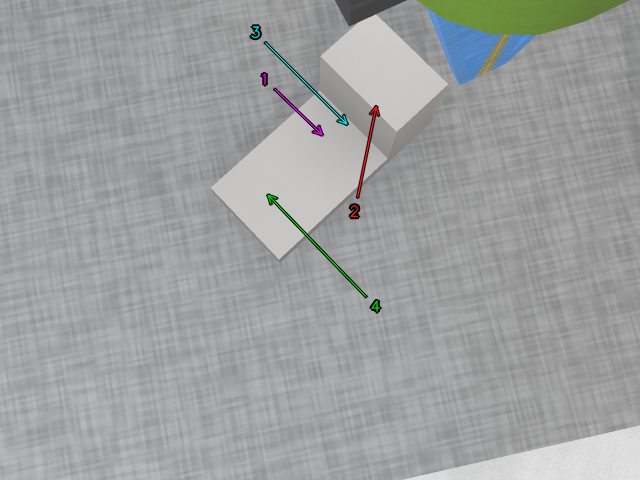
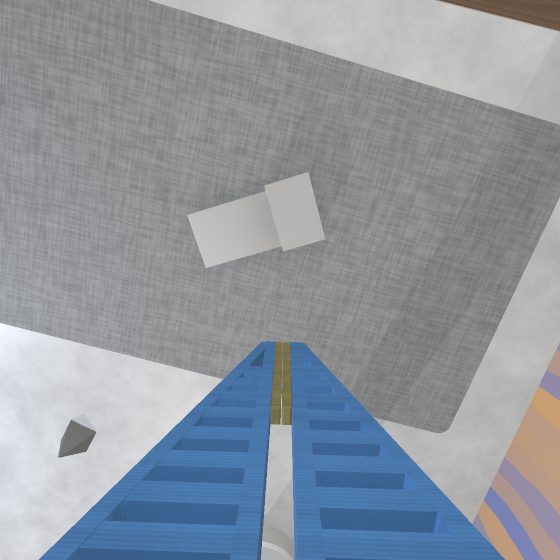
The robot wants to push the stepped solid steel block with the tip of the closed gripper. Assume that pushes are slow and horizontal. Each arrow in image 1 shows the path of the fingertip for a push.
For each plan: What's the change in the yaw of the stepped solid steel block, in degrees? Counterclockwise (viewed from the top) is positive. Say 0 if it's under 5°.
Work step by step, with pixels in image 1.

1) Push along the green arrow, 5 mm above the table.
Center of mass: (352, 119)
Path: (366, 296) to (268, 195)
Looking along the push, its line passes 52 mm left of the center of mass.
Pushing on the left turns it clockwise.
Answer: -25
